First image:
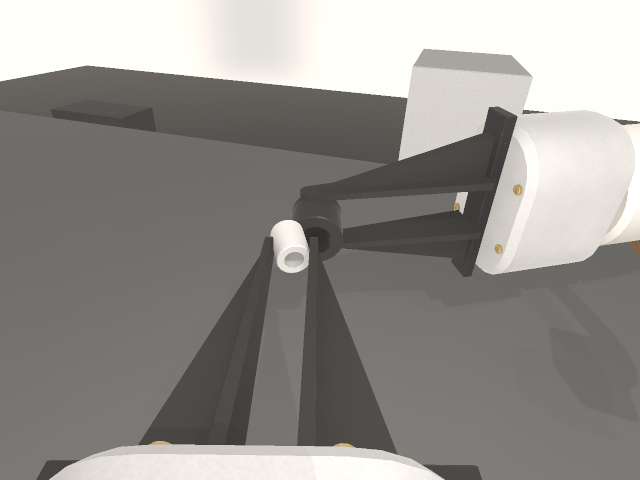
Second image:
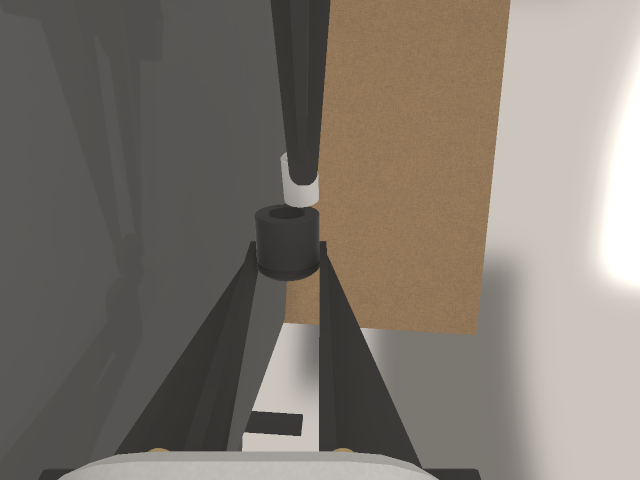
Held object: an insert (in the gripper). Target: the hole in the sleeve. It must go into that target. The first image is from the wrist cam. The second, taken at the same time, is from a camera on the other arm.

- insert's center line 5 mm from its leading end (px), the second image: (301, 187)
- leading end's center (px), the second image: (301, 198)
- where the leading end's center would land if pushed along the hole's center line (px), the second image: (301, 203)
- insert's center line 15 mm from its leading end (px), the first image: (292, 254)
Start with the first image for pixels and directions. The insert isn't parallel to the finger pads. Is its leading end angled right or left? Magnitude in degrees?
left, 13 degrees
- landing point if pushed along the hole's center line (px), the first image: (287, 230)
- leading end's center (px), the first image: (286, 233)
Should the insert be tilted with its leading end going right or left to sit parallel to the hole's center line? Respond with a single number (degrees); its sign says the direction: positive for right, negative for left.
+14
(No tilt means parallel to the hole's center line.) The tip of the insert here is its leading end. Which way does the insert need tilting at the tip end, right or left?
Right
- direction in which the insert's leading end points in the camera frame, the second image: [0.03, 0.82, 0.57]
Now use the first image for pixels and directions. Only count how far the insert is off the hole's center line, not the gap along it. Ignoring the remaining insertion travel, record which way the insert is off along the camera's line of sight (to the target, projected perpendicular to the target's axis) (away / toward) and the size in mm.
Toward, 4.0 mm
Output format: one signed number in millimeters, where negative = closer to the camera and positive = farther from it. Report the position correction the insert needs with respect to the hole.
4.0
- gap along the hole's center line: 2.3 mm
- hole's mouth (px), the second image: (287, 212)
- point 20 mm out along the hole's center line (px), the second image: (285, 161)
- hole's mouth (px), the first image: (315, 240)
